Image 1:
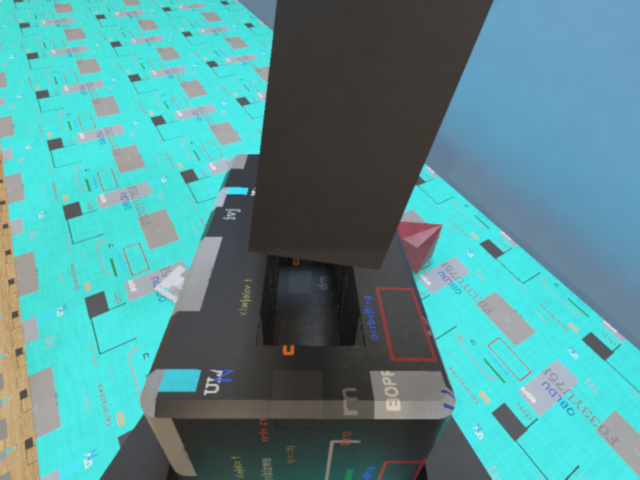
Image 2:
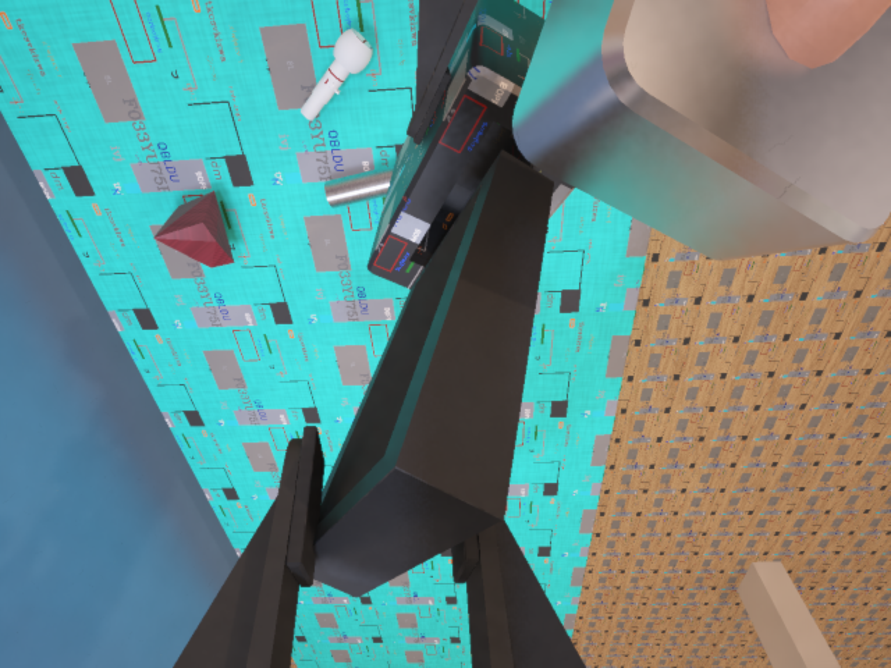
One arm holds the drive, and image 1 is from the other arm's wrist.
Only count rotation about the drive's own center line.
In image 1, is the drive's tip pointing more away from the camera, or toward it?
away

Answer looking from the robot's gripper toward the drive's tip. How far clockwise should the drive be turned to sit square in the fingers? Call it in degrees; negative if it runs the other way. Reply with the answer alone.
-22

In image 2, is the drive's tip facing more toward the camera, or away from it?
away

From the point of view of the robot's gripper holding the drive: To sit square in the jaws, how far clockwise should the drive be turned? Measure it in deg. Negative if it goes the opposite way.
-22
